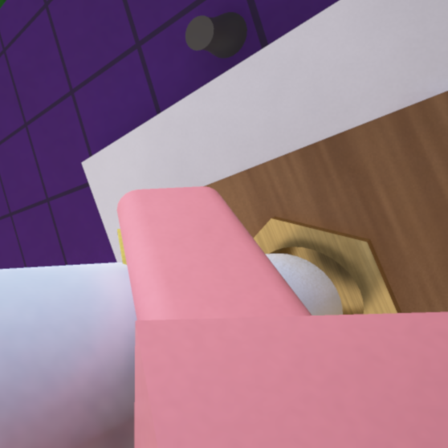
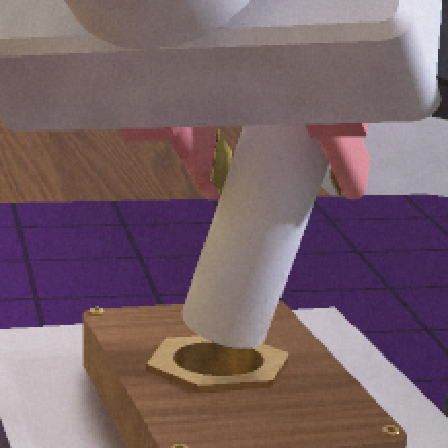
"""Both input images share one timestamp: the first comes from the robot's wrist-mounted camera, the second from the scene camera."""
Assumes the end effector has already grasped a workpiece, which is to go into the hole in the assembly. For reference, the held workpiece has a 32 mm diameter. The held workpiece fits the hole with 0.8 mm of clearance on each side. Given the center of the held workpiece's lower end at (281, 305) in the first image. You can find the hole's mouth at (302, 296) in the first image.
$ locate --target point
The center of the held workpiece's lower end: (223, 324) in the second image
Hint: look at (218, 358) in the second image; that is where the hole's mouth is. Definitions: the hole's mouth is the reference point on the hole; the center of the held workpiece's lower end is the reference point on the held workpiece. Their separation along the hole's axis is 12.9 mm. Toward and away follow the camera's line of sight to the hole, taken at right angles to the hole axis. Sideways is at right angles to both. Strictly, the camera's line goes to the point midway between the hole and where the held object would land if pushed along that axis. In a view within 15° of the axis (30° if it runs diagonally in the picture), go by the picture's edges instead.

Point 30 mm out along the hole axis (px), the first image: (258, 331)
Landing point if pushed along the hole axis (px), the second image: (222, 357)
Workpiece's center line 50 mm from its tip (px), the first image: (207, 329)
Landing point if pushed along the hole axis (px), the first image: (299, 291)
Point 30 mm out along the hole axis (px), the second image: (221, 281)
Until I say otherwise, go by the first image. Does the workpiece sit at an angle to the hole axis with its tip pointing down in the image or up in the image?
Down
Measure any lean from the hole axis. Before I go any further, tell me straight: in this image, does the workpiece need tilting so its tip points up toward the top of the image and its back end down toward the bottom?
Yes
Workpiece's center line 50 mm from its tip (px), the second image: (265, 204)
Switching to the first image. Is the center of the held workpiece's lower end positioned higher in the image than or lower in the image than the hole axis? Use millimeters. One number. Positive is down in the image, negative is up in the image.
-2
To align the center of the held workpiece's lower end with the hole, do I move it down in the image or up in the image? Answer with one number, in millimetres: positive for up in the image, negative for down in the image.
-2
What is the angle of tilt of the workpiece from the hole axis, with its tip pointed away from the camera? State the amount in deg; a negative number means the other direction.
16
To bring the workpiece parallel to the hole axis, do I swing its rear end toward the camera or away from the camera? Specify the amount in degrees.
Away, 16°
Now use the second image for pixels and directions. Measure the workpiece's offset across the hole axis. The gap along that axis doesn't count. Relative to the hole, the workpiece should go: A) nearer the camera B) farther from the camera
A
